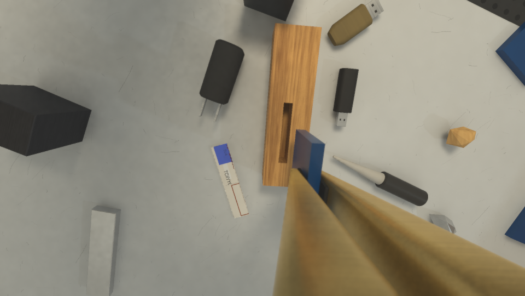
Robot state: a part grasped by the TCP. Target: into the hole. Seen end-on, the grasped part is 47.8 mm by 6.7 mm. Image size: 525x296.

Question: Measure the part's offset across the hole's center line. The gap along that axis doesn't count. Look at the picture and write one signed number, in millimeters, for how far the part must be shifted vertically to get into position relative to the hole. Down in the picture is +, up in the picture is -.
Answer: -17 mm
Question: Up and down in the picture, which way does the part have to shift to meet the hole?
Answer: Up
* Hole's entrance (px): (285, 133)
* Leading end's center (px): (297, 162)
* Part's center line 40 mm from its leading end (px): (309, 183)
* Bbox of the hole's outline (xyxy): [278, 102, 292, 163]
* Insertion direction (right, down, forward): [-0.03, -0.22, 0.97]
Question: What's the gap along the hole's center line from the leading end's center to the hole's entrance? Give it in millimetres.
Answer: Hard to tell when looking along the axis: probably 13 to 33 mm. A side view would settle it.
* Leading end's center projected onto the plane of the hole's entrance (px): (292, 154)
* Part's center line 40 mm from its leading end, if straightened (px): (309, 183)
